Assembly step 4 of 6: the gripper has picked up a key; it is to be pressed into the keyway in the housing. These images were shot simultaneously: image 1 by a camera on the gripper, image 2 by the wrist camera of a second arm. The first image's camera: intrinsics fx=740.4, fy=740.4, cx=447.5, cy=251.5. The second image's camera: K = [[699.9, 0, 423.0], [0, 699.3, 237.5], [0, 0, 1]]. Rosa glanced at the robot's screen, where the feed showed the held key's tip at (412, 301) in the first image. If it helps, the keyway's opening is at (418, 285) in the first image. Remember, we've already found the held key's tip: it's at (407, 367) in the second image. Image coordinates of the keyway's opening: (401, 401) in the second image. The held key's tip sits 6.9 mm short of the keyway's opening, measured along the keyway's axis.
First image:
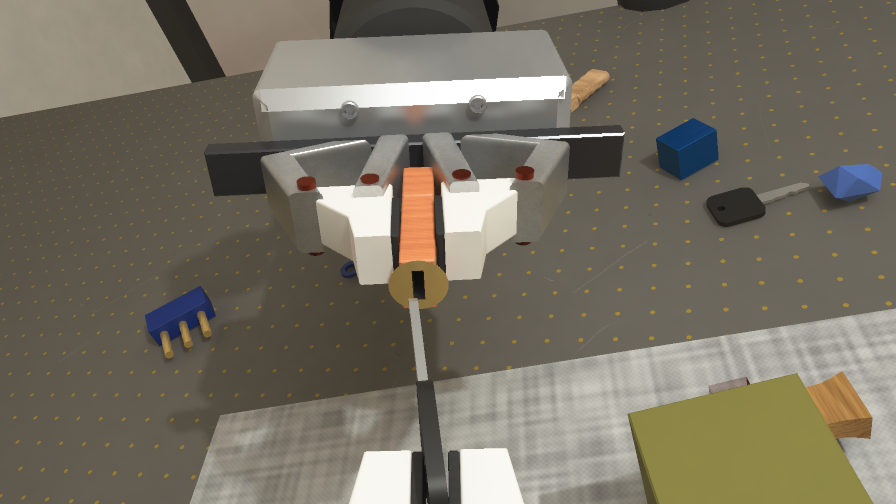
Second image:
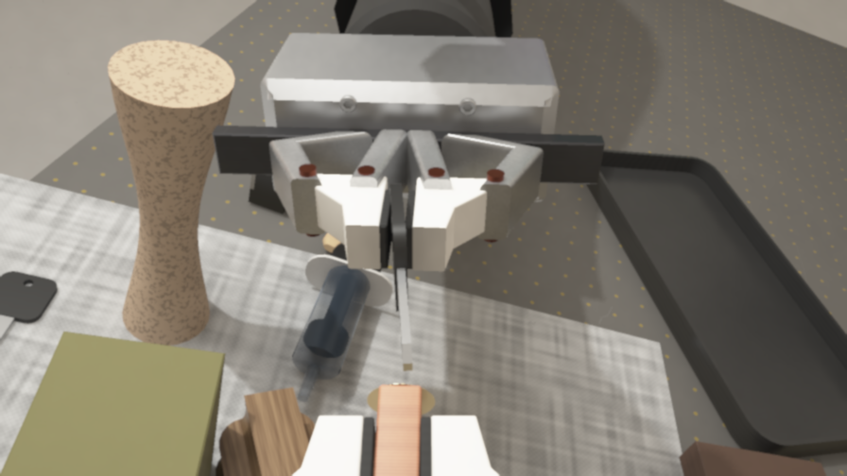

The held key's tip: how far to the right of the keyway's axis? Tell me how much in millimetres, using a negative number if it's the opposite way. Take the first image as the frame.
-1.1
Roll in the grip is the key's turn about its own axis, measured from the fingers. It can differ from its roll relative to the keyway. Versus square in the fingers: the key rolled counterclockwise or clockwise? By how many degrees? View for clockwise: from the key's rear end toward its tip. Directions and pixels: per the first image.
1° clockwise
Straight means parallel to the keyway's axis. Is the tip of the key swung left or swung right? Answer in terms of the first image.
It's swung left.
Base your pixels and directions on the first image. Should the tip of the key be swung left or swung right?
It should be swung right.
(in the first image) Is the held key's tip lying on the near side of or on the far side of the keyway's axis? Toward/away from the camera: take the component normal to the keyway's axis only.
Near side
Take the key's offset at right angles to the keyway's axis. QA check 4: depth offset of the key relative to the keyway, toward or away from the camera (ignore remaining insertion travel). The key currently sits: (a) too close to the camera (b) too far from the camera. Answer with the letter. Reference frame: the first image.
a
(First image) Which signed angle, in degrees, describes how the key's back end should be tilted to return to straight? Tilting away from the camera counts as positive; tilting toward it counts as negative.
-11°
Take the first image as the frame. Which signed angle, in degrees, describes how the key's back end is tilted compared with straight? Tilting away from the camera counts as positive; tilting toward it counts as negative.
+11°
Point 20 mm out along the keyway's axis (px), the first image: (417, 347)
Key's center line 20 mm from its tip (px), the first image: (422, 381)
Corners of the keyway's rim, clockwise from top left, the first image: (411, 270), (423, 270), (425, 299), (413, 299)
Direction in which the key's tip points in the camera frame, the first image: [-0.12, -0.70, 0.70]
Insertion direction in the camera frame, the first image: [-0.03, -0.56, 0.83]
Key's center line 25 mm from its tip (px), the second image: (401, 283)
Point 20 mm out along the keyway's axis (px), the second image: (404, 315)
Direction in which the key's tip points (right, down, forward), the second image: [0.07, 0.60, -0.80]
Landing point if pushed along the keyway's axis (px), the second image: (406, 399)
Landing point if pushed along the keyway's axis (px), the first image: (413, 281)
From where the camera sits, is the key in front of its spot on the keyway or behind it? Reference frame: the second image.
in front
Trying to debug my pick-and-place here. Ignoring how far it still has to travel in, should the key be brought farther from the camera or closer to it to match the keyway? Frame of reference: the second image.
Farther
